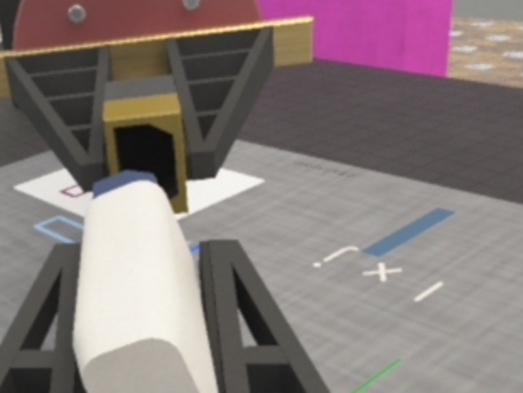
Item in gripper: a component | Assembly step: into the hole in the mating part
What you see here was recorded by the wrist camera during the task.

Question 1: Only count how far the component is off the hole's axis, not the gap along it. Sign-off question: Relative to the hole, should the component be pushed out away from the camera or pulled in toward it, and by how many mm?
In toward the camera, 3.9 mm
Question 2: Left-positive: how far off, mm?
2.0 mm
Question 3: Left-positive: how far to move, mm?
-2.0 mm
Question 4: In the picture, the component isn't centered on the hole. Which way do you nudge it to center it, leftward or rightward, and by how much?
Rightward, 2.0 mm
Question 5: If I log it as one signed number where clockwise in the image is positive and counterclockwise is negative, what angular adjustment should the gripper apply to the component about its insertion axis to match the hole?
17°
